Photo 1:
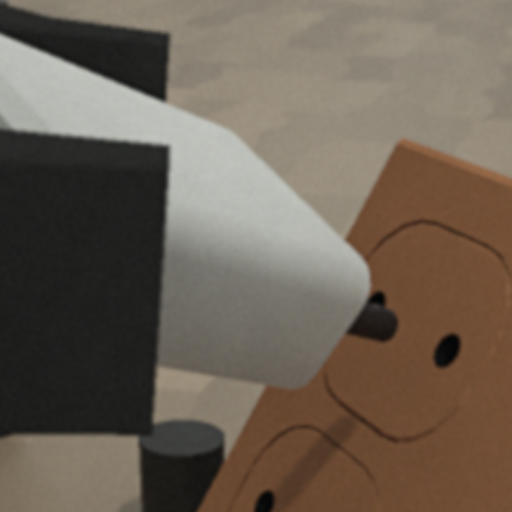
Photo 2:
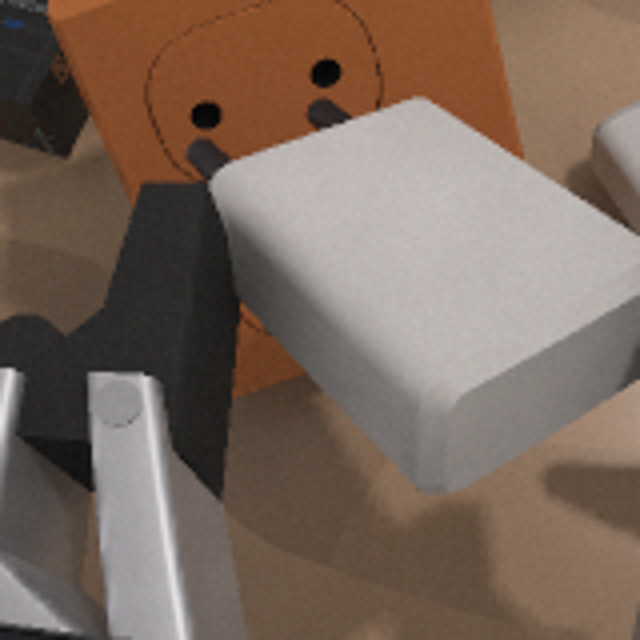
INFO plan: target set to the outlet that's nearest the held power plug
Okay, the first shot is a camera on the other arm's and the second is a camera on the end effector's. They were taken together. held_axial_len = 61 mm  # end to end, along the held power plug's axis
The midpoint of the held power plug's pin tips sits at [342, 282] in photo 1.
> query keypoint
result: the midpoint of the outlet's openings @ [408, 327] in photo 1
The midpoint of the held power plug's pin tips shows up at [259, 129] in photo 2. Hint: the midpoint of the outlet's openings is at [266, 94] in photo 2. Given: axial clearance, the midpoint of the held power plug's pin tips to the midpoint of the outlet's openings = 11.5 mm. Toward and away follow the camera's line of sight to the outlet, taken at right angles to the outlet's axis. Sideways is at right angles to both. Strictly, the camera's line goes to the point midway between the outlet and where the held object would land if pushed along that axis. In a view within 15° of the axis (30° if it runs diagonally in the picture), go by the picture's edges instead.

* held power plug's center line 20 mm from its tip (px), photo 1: [243, 252]
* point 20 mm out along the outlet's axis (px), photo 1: [297, 267]
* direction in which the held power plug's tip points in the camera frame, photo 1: [0.61, 0.00, 0.79]
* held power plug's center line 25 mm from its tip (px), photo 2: [360, 215]
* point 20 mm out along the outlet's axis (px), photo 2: [288, 159]
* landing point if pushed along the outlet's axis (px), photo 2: [249, 94]
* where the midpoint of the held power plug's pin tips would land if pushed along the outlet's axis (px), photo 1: [403, 315]

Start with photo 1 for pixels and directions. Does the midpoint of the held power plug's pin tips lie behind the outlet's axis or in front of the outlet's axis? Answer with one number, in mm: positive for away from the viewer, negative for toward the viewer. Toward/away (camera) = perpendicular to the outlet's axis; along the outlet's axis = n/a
2.4

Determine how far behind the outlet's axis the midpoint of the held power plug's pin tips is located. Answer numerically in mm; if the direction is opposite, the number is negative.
2.4

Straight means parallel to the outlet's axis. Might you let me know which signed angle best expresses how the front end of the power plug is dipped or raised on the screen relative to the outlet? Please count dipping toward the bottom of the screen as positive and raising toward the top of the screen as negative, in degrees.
-7.3°

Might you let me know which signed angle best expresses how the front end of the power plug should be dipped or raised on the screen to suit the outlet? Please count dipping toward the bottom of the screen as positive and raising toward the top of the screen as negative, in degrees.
+7.3°

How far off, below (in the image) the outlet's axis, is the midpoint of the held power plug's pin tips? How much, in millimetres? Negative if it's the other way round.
-1.1

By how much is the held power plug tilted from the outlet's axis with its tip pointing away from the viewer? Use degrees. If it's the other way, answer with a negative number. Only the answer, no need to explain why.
19.5

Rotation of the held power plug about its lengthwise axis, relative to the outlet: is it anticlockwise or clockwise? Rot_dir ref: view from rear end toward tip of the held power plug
clockwise

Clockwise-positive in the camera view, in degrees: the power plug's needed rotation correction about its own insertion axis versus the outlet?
-13.5°
